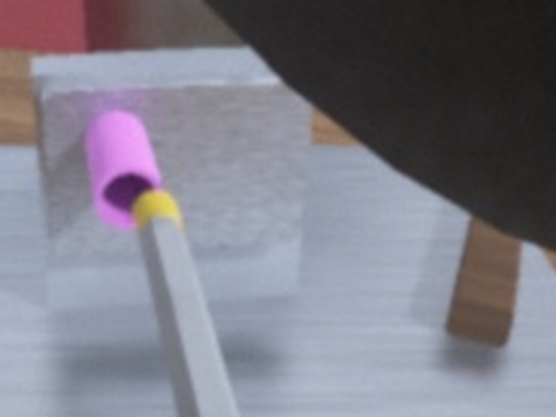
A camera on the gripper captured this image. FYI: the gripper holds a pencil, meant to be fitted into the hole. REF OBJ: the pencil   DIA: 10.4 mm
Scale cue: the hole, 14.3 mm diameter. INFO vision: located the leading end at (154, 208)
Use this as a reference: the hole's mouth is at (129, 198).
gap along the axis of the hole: 10 mm
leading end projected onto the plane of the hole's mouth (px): (148, 190)
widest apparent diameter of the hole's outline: 57 px
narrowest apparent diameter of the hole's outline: 51 px
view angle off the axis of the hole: 26.7°
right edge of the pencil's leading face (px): (171, 204)
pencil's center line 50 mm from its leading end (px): (185, 326)
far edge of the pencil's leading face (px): (157, 223)

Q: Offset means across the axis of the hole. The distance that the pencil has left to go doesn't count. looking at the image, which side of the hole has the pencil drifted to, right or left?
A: right

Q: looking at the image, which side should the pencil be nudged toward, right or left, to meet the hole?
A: left
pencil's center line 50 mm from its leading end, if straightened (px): (185, 326)

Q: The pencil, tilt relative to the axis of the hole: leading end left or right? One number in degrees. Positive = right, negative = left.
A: 0.0
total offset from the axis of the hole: 5 mm
